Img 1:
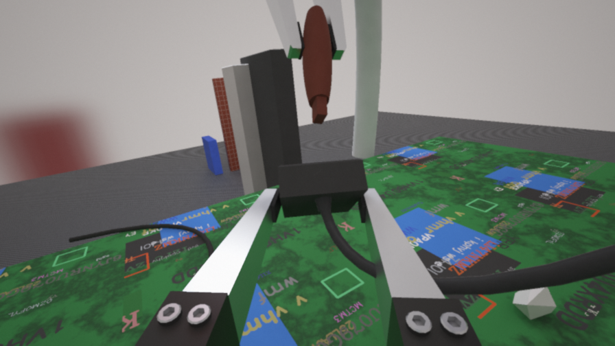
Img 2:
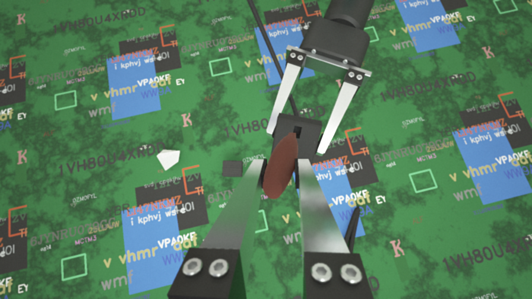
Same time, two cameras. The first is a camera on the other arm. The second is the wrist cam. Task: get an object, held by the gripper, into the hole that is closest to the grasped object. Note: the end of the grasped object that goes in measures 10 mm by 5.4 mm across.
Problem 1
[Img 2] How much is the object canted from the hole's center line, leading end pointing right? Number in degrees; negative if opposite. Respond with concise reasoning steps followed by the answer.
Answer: Leading end at (292, 138)
50 mm back along its center line: (280, 168)
If it were straight, that would be at (286, 169)
The difference has a component of 6.5 px left
At about 1.64 px/mm, that's 6.5 / 1.64 = 4.0 mm
Its tail end leans asin(4.0 / 50) = 5° that way, so its leading end points right
Final answer: 5
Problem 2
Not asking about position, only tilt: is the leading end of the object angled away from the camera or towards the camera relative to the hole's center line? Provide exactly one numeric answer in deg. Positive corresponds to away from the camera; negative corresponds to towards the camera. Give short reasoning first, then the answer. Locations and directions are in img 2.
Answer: If it were straight, the object would be seen about 23° from end-on
It's seen about 23° from end-on
Its tail end leans 23 - 23 = 0°
Final answer: 0
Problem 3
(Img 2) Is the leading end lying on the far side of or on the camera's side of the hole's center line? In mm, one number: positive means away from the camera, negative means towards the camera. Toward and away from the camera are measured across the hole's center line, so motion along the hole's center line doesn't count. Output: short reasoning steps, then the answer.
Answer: Img 2: leading end at (292, 138), hole at (297, 132)
Img 1: leading end at (319, 119), hole at (319, 168)
Let g be the gap along the axis, d the offset away from img 2's camera, and s the offset to the right in img 2
s ≈ -2.8 mm
In img 2 it looks 5.3 mm out along the axis: 0.36 g + 0.93 d + 0.02 s = 5.3
In img 1 it looks 25.4 mm out along the axis: 0.94 g - 0.33 d + 0.06 s = 25.4
Solving: g = 25.7 mm, d = -4.2 mm
Final answer: -4.2
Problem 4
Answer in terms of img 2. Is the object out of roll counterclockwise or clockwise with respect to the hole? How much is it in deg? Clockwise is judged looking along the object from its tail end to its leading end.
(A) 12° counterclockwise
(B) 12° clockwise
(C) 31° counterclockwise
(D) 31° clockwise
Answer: A
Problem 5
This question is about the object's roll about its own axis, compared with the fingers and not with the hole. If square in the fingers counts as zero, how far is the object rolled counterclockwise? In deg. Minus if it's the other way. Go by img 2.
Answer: 0
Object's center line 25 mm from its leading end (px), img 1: (317, 79)
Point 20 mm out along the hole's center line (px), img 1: (314, 133)
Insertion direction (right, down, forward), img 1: [0.10, 0.94, -0.33]
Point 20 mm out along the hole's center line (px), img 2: (295, 140)
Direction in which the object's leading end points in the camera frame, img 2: [0.25, -0.40, 0.88]
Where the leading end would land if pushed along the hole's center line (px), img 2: (294, 127)
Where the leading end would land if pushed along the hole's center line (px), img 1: (326, 164)
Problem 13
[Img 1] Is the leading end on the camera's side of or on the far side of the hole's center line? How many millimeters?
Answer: 3.5 mm to the camera's side
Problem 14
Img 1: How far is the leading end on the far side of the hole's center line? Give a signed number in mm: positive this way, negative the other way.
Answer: -3.5
